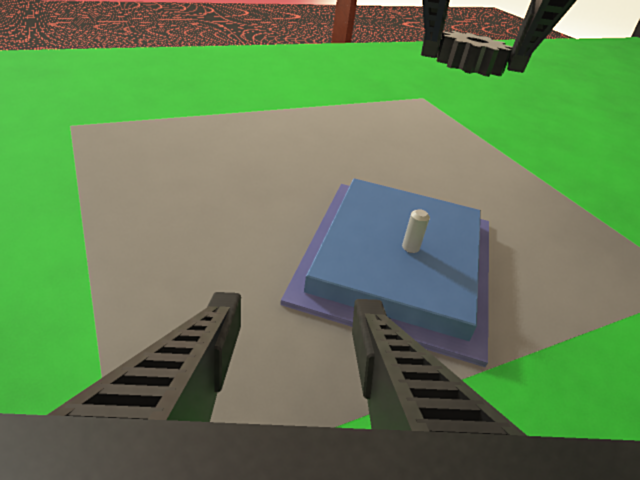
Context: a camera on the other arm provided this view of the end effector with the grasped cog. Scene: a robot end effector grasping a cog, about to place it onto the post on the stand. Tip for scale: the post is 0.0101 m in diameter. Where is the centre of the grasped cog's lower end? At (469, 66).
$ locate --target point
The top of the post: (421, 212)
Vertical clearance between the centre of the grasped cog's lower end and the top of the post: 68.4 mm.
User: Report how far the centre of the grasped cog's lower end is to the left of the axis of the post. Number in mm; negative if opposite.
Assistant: -1.5

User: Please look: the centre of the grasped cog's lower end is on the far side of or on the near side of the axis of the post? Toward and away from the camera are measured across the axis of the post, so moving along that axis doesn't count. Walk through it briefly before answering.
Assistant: Bottom at (469, 66), post at (421, 212)
Gap along the axis ≈ 68.4 mm
Pushed straight on, it lands at (434, 180)
Its miss has a component of 34.9 px to the far side
Scale that way ≈ 0.89 px/mm
Offset = 34.9 / 0.89 = 39.2 mm
Answer: far side

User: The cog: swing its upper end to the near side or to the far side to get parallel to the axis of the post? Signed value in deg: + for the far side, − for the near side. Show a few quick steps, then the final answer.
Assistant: If it were straight, the cog would be seen about 75° from end-on
It's seen about 79° from end-on
Its upper end leans 79 - 75 = 4° to the far side, so its bottom points to the near side
Answer: -4

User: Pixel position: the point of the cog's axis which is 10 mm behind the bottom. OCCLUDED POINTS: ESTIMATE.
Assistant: (475, 45)

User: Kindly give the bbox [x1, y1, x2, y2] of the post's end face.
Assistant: [415, 209, 427, 216]

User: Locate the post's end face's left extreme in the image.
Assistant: (415, 211)

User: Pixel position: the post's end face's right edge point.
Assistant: (427, 214)

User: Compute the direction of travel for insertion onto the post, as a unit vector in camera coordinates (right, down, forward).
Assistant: [-0.11, 0.79, 0.61]

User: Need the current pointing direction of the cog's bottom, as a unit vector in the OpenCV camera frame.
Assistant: [-0.15, 0.82, 0.55]

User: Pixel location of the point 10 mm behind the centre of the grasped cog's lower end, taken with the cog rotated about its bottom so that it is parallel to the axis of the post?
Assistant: (475, 46)

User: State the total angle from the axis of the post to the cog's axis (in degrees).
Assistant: 4°
